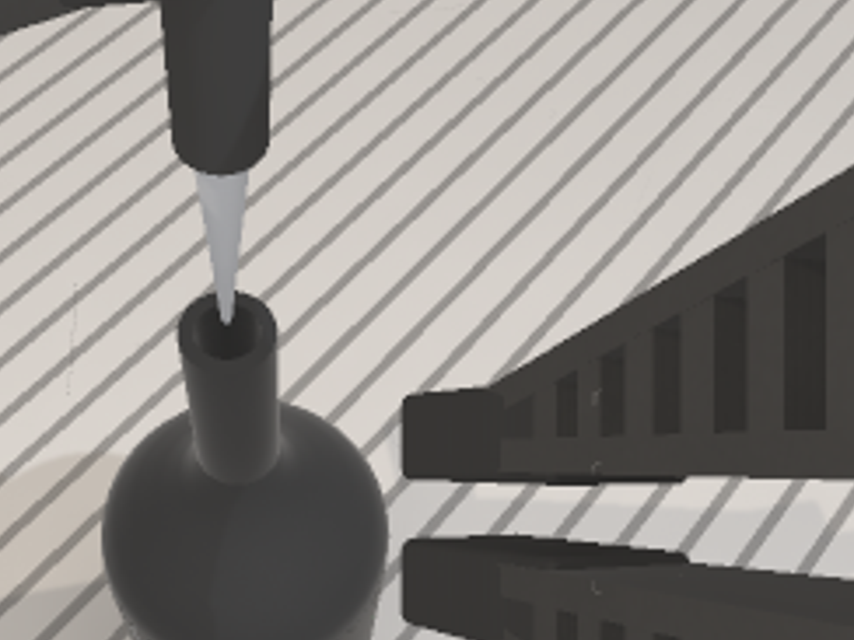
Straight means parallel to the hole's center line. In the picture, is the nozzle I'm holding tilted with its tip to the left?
Yes
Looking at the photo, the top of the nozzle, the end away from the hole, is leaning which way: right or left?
right
